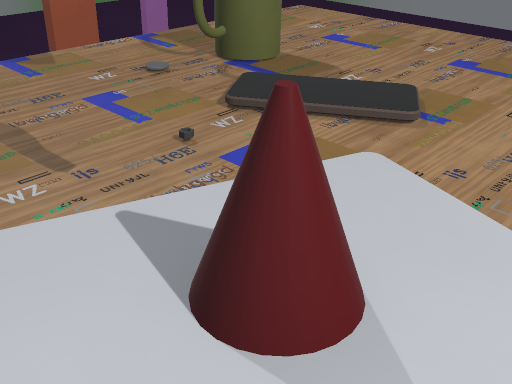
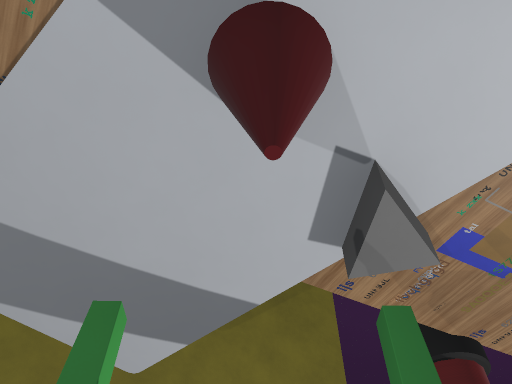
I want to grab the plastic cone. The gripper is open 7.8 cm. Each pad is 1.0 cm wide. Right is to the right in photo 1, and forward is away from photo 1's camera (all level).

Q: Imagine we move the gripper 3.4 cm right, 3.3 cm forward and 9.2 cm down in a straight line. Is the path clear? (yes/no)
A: yes
